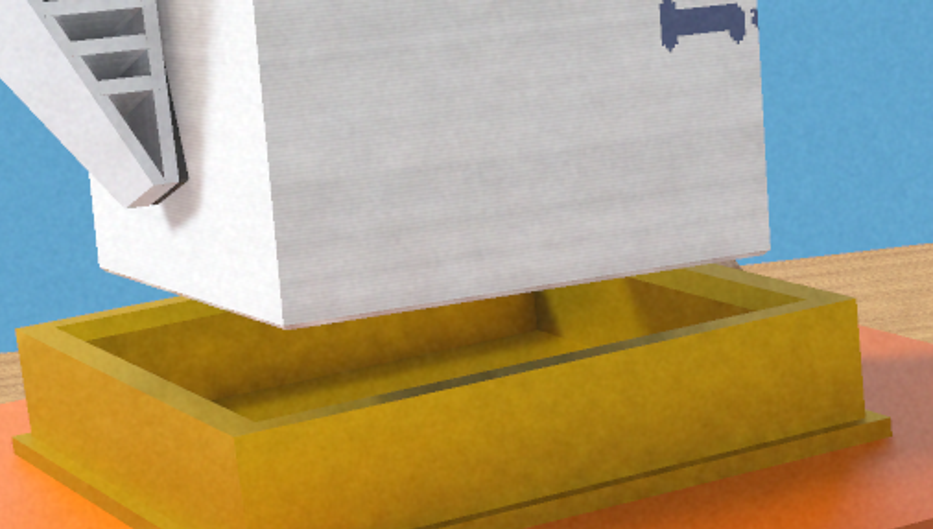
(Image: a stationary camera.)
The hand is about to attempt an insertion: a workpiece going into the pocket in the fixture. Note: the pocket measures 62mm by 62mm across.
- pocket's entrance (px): (413, 314)
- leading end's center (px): (421, 263)
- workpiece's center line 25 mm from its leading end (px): (402, 34)
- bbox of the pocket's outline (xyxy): [75, 235, 782, 414]
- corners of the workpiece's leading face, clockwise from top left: (106, 271), (527, 211), (763, 255), (287, 330)
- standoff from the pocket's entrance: 9 mm
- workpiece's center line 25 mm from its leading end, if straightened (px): (394, 36)
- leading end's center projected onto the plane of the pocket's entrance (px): (430, 340)
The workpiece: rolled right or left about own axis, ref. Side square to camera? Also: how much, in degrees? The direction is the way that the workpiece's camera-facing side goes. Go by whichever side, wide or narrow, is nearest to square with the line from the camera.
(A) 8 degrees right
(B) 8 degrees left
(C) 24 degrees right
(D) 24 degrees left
C
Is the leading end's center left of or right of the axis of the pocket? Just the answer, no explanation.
right
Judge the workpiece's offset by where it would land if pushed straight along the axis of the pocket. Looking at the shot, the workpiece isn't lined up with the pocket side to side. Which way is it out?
Right
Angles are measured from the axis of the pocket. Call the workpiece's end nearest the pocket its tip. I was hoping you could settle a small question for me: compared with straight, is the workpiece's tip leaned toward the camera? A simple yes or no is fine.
Yes
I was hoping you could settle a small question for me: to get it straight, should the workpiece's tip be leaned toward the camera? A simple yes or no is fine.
No
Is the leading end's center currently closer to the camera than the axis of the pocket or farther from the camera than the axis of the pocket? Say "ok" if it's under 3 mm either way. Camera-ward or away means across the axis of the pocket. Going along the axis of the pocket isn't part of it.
closer
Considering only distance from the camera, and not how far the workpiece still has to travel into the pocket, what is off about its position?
It is too close to the camera
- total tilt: 3 degrees
